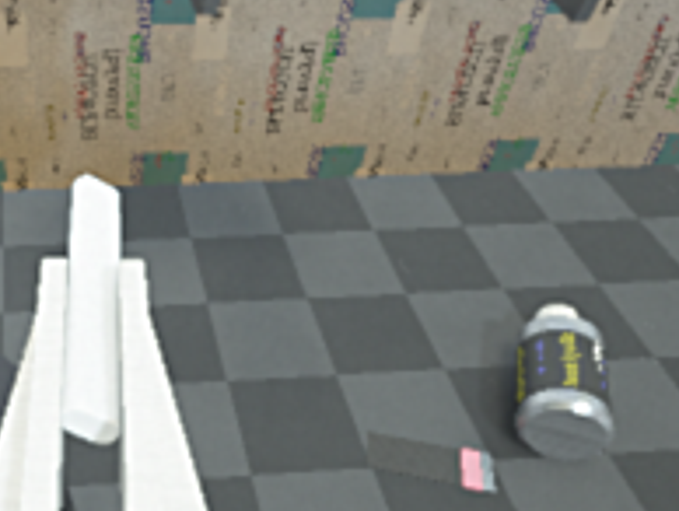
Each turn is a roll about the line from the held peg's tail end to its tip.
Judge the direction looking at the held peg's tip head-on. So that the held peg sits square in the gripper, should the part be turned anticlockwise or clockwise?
Clockwise
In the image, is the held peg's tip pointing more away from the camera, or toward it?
Away
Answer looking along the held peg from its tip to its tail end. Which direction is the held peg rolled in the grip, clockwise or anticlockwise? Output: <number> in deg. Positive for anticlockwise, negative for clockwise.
31
